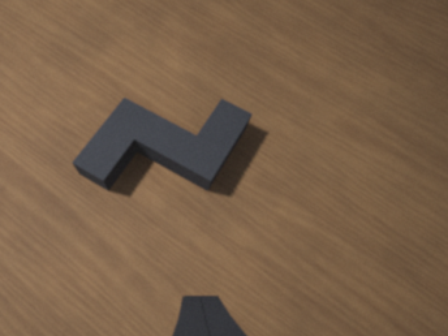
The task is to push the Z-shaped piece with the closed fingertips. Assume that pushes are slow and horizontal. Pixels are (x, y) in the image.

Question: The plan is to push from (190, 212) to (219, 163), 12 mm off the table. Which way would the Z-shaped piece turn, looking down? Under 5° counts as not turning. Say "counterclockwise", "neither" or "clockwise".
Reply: counterclockwise

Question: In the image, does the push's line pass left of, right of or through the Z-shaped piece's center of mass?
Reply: Right of it
